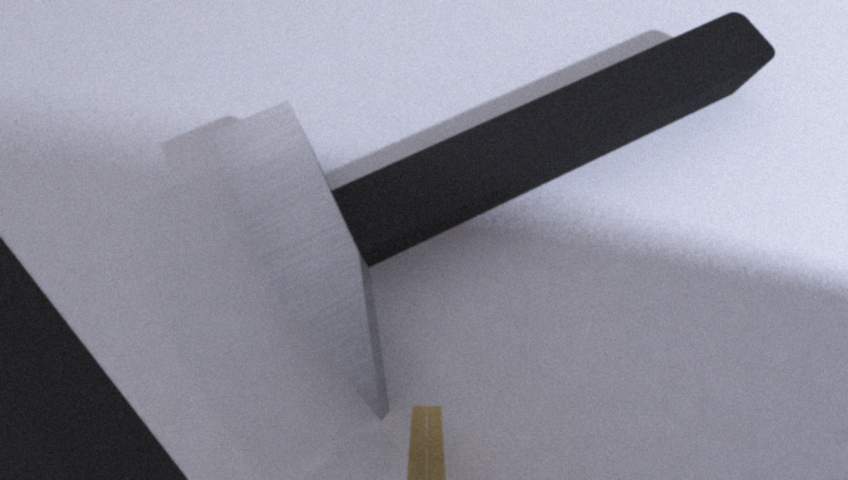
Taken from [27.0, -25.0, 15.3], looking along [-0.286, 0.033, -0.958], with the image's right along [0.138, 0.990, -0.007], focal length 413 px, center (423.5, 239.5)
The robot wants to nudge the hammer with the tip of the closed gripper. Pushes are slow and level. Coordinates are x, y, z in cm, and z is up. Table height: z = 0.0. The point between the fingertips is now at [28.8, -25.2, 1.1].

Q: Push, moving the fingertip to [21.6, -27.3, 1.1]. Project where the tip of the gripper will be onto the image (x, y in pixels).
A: [342, 220]

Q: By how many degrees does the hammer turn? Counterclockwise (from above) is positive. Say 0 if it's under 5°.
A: 0

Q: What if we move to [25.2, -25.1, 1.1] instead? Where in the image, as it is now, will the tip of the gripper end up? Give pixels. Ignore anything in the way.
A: [415, 311]

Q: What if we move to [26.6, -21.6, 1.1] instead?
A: [523, 337]
